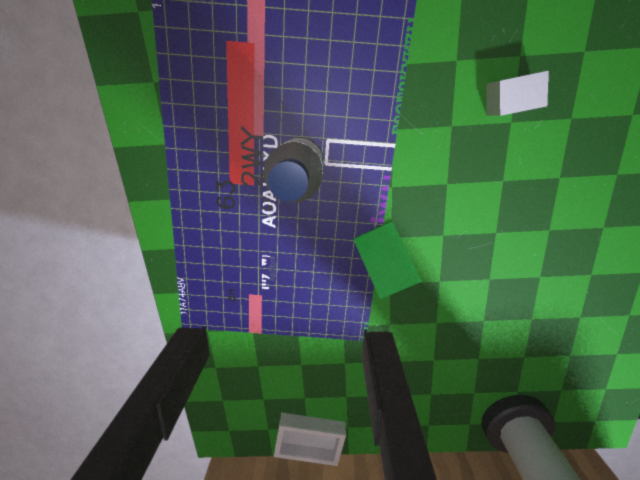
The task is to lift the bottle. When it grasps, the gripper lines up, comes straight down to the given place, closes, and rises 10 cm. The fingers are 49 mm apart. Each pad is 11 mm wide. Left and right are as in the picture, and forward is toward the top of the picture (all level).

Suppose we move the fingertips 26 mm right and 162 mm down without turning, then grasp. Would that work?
No
